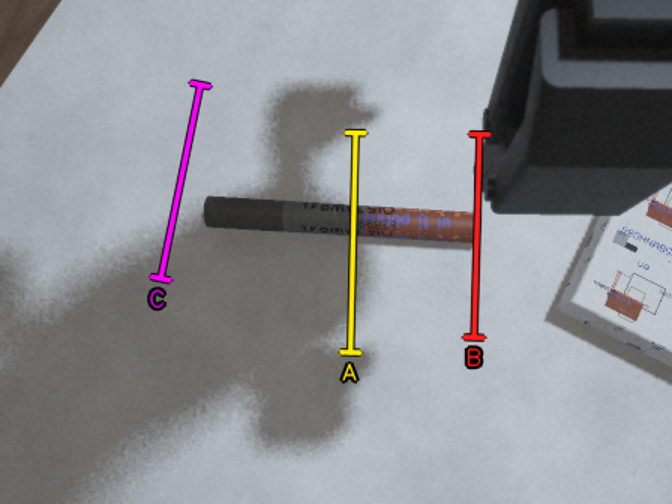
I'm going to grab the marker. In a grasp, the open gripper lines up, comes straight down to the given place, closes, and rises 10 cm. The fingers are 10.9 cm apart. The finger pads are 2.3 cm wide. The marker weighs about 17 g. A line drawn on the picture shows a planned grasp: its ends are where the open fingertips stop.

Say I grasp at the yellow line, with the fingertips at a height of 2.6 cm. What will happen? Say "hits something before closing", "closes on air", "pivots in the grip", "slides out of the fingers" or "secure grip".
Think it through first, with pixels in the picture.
Open fingertips: [350, 352] and [355, 132]
Way in: clear.
Between the pads: nothing. They close 1.0 cm short of it.
Answer: closes on air
